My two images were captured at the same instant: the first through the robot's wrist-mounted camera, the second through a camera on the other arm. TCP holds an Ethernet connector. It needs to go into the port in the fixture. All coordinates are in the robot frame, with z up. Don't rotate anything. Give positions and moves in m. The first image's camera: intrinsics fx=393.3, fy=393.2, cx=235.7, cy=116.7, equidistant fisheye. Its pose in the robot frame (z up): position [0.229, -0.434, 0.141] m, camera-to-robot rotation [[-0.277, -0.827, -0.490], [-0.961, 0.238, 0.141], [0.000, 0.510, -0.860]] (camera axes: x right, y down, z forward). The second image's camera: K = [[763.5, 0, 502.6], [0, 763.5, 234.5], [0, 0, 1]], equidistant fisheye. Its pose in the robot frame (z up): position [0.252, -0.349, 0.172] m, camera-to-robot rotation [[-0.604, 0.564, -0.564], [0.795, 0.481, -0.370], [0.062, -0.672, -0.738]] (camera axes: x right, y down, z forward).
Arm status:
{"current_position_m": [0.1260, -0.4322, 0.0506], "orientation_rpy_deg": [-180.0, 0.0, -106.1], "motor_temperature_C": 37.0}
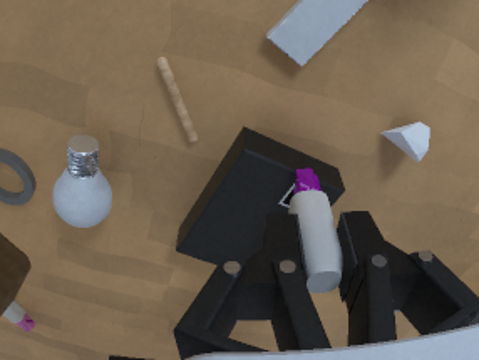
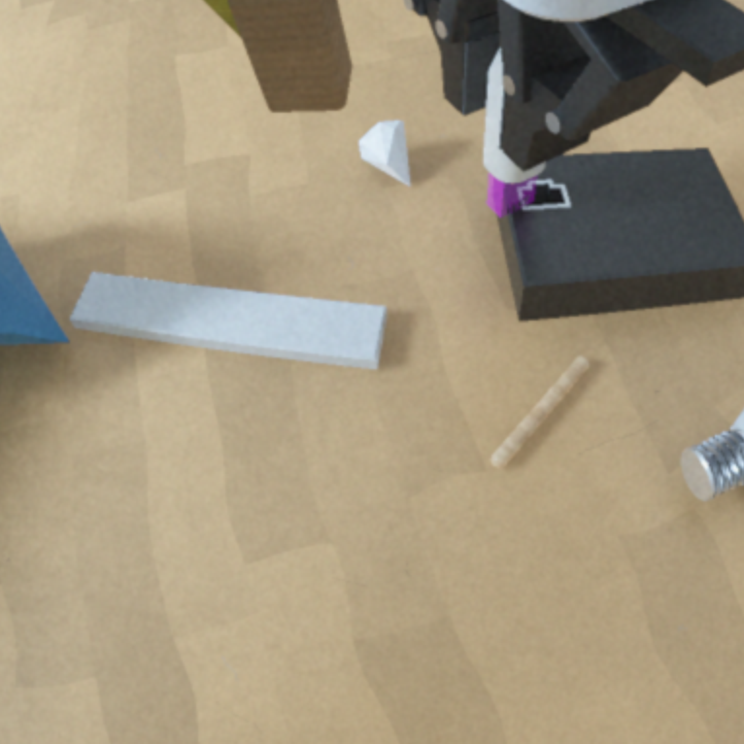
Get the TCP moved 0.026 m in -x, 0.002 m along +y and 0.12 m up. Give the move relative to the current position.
[-0.0260, 0.0020, 0.1200]
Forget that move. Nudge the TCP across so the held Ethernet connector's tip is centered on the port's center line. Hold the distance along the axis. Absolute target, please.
[0.1156, -0.4276, 0.0506]
